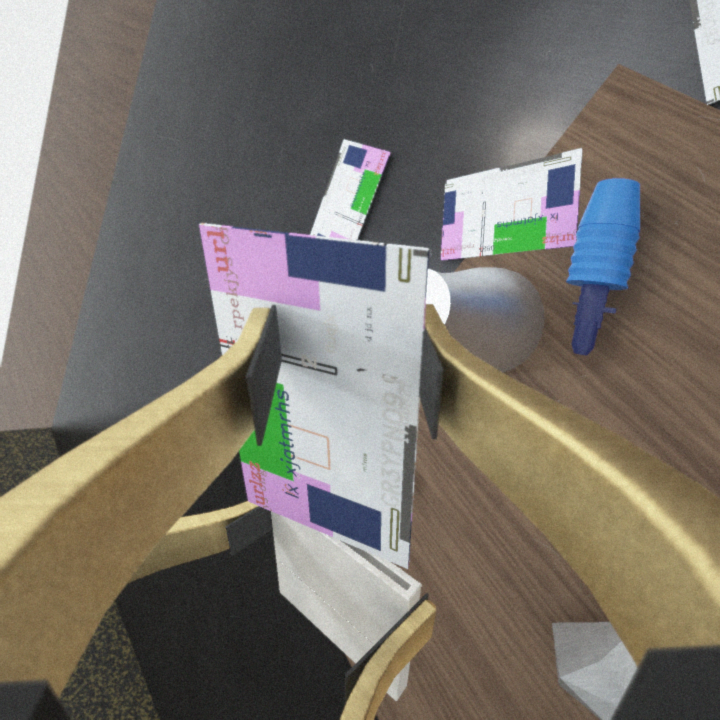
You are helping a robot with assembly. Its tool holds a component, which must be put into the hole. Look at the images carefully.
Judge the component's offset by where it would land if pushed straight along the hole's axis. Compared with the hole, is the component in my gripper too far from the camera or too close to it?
It's too close to the camera.
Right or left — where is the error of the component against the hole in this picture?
Left
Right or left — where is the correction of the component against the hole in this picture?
Right
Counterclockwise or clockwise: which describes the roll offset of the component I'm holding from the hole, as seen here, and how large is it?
Counterclockwise, 13°.
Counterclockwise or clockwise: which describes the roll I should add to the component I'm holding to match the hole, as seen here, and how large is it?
Clockwise, 13°.
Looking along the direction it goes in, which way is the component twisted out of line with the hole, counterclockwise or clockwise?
It's twisted 13° counterclockwise out of line.
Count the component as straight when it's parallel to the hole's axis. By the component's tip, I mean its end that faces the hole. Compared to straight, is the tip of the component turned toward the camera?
Yes
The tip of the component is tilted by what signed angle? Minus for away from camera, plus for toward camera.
+2°
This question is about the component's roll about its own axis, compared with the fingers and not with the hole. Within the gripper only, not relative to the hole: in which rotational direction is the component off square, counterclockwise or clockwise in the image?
Clockwise
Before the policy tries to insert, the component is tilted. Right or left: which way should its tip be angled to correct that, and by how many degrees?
Left, 2 degrees
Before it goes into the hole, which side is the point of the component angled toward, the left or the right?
It's angled toward the right.
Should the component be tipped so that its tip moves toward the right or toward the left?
Its tip should move toward the left.
